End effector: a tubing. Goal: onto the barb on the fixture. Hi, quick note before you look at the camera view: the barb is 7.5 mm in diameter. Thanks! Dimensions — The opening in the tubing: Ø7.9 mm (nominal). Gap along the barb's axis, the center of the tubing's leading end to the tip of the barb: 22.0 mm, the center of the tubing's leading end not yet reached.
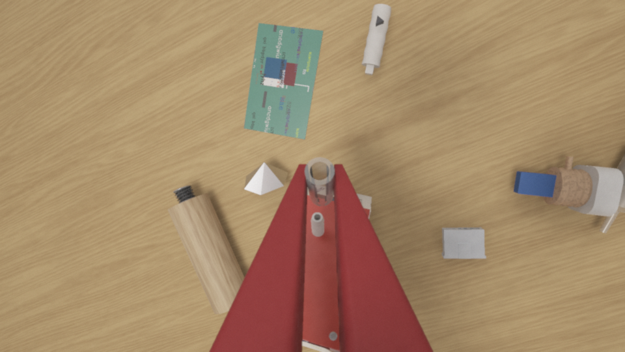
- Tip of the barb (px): [317, 217]
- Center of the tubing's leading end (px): [321, 194]
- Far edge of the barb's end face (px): [317, 212]
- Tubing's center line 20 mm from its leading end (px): [320, 181]
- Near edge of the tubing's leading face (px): [322, 206]
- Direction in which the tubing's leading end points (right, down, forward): [0.05, 0.34, 0.94]
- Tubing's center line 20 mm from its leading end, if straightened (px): [321, 173]
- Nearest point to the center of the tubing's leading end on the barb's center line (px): [316, 198]
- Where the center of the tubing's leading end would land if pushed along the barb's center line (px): [322, 213]

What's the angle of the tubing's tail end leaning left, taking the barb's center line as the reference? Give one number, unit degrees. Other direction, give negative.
1

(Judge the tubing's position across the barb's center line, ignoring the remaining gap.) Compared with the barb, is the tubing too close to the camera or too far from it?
Too far

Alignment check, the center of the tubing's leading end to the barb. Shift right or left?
Left

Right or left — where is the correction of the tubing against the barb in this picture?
Left

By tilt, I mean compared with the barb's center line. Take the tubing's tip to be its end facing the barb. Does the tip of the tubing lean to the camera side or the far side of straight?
It leans to the far side, by 11°.

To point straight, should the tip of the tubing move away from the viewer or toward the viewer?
toward
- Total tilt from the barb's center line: 11°
